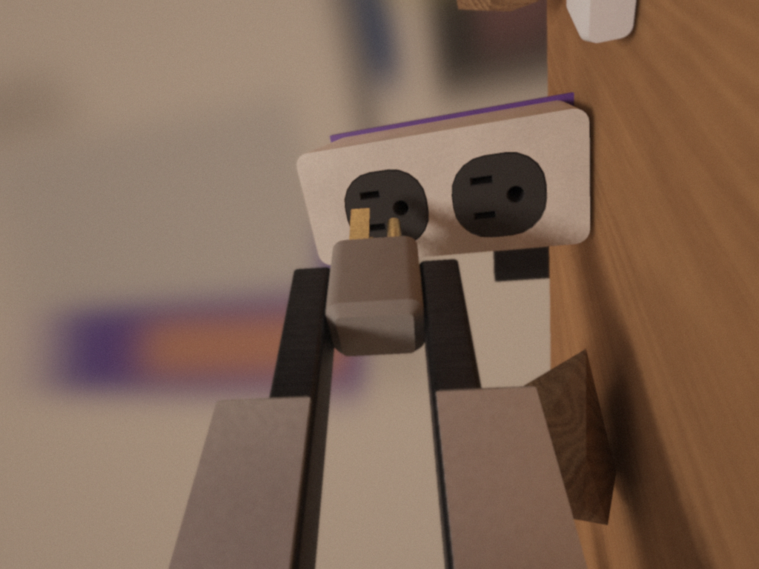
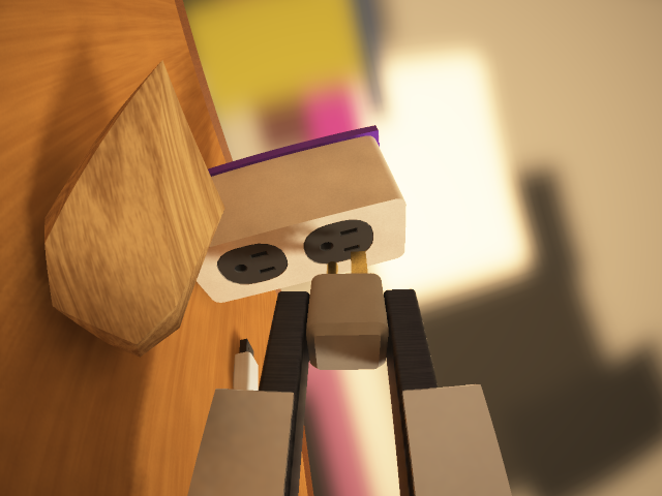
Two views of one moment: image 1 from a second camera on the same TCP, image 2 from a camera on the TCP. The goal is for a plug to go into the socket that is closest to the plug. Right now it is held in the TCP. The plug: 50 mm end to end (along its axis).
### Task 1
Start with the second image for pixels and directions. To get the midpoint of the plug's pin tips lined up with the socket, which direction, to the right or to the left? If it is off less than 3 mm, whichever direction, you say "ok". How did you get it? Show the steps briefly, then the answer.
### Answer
Tip at (346, 265), socket at (339, 243)
Gap along the axis ≈ 13.0 mm
Pushed straight in, it lands at (339, 241)
Its miss has a component of 0.9 px to the right
Scale that way ≈ 2.21 px/mm
Offset = 0.9 / 2.21 = 0.4 mm
Final answer: ok

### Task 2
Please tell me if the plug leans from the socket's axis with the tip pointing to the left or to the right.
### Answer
right

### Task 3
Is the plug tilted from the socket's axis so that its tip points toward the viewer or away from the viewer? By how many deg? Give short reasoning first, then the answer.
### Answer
If it were straight, the plug would be seen about 57° from end-on
It's seen about 35° from end-on
Its tail end leans 57 - 35 = 22° toward the viewer, so its tip points away from the viewer
Final answer: 22 degrees away

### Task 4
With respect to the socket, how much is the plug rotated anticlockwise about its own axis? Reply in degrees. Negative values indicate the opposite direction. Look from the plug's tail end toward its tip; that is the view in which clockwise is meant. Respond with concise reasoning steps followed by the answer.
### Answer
Across its tip, its midline runs from (327, 265) to (365, 264)
Matched to the socket, that would run from (327, 267) to (365, 262)
So it's rolled about 8° clockwise
Final answer: -8
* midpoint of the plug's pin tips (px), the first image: (377, 223)
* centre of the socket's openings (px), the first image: (385, 210)
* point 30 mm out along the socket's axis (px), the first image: (364, 235)
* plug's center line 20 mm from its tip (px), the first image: (377, 261)
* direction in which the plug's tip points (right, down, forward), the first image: [0.00, -0.70, 0.71]
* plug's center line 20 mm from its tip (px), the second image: (346, 294)
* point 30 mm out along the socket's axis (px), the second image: (354, 300)
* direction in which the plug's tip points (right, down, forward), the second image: [0.01, -0.53, 0.84]
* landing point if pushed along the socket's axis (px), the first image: (385, 213)

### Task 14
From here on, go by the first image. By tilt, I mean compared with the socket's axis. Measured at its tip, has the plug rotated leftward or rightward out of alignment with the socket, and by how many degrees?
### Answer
Leftward, 13°

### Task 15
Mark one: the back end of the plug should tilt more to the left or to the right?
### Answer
left

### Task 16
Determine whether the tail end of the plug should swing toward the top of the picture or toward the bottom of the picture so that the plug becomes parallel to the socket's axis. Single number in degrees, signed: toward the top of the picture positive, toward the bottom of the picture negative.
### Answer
+20

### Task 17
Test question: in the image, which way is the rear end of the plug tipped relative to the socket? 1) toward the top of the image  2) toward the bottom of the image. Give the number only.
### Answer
2
